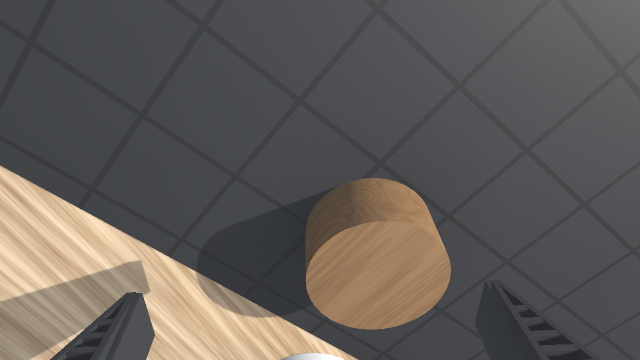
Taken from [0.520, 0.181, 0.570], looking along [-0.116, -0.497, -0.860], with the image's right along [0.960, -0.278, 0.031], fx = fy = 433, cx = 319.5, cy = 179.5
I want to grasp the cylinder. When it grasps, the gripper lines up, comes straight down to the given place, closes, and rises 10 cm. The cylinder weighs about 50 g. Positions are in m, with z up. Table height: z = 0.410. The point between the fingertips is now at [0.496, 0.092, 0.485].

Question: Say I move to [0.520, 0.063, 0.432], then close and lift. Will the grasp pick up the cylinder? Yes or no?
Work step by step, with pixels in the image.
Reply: Open fingertips: [277, 248] and [500, 241]
Their height above the table: 0.022 m
Way in: clear.
The fingers overlap it by 0.009 m from their tips.
Width at the pads: 0.057 m
Once gripped, the pads press on it about 5° from head-on.
Weight: about 50 g
Center of mass: [372, 254], 0.010 m horizontally from the middle of where it's gripped
The pads can hold that.
Answer: Yes
